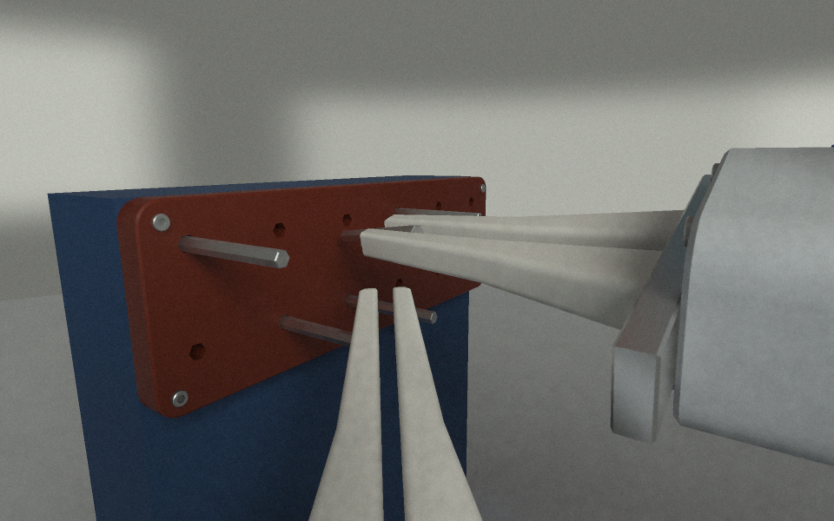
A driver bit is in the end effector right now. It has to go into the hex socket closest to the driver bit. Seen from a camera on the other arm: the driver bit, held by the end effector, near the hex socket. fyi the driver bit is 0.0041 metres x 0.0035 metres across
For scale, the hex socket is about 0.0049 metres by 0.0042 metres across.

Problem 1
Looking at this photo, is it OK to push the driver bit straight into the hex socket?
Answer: Not yet. Swing the driver bit's rear end 5° down in the image and 20° away from the camera, pivoting on its leading end. Turn it 8° counterclockwise, as seen from its rear end. Shift the driver bit 5.3 mm up in the image and 5.8 mm away from the camera. Then guide it straight in.

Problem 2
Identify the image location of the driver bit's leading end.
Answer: (345, 236)

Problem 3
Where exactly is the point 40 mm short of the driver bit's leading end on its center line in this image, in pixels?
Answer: (417, 232)

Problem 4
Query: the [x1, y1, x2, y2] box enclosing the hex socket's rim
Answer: [342, 213, 351, 226]

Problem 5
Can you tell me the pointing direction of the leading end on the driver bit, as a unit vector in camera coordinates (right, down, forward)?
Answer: [-0.58, -0.01, 0.81]

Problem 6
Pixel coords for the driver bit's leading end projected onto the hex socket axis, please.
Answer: (358, 221)

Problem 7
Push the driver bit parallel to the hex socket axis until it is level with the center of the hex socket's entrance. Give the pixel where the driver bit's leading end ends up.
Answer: (333, 235)

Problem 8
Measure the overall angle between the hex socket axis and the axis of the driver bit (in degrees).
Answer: 21°
